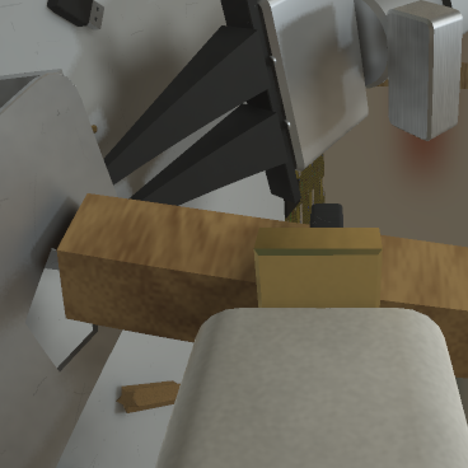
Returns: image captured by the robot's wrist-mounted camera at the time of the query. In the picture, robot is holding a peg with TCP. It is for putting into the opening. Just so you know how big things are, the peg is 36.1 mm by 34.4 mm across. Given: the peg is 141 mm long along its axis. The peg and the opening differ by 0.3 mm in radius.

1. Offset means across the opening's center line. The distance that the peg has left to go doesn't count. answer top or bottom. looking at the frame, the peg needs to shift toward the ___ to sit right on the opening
bottom
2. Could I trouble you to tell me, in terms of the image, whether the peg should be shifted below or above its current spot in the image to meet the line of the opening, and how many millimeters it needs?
Below, 15.2 mm
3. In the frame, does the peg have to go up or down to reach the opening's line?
It has to go down in the frame.
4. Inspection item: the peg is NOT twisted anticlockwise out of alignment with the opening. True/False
True
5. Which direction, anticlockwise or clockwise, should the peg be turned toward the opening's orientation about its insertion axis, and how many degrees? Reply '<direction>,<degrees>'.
anticlockwise,15.5
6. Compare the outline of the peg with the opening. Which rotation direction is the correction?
Counterclockwise
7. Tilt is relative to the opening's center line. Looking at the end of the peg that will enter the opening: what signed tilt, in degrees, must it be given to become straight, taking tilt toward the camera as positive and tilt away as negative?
-13.4°
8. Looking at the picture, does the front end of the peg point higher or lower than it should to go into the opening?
higher
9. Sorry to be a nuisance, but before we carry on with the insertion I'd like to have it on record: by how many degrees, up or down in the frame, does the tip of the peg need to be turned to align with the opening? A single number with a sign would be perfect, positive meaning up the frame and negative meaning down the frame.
-2.9°
